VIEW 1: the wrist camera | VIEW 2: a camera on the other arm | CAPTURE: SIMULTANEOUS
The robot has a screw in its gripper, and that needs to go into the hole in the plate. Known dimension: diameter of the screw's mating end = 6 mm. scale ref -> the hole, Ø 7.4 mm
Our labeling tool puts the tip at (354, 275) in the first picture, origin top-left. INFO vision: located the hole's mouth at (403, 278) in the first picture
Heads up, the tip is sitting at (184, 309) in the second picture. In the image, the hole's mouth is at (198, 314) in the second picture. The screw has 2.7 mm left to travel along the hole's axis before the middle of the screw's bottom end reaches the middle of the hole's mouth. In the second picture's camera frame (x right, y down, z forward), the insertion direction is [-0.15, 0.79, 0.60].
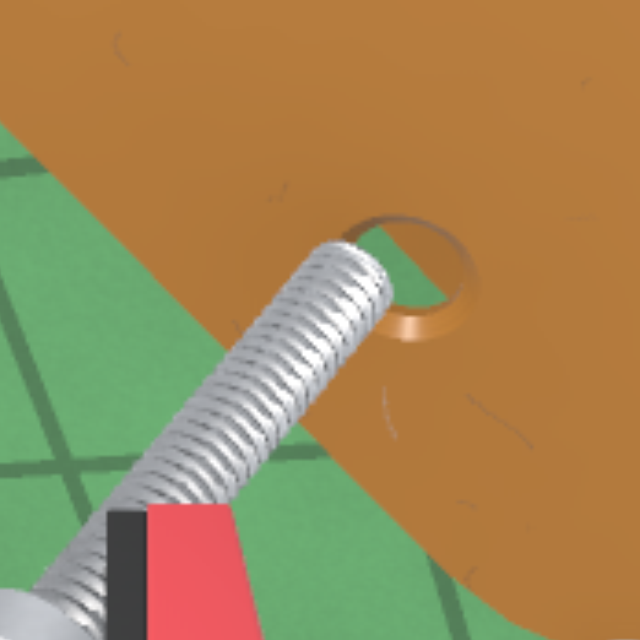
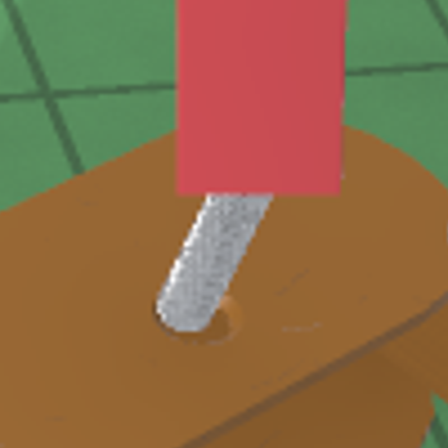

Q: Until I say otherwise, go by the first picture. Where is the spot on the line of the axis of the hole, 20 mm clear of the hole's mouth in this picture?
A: (335, 482)

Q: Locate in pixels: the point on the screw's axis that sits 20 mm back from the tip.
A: (180, 486)

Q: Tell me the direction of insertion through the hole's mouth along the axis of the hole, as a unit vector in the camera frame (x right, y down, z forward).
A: [0.26, -0.67, 0.69]

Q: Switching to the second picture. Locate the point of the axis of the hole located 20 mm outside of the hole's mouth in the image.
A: (221, 165)

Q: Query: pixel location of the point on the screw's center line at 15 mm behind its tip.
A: (220, 234)

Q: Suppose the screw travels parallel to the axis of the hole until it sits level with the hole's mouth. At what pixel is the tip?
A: (181, 329)

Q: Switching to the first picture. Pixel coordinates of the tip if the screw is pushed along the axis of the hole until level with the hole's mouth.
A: (363, 249)

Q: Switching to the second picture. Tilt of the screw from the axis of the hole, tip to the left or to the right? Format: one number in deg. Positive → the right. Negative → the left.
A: -9.6

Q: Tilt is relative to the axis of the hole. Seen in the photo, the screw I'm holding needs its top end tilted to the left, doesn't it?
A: Yes

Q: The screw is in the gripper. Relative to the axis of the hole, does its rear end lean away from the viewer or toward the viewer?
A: Toward

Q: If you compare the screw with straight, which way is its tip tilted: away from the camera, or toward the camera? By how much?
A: Away from the camera, 17.6 degrees

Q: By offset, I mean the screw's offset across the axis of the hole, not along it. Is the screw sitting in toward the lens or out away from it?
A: in

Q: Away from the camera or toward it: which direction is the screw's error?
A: Toward the camera.
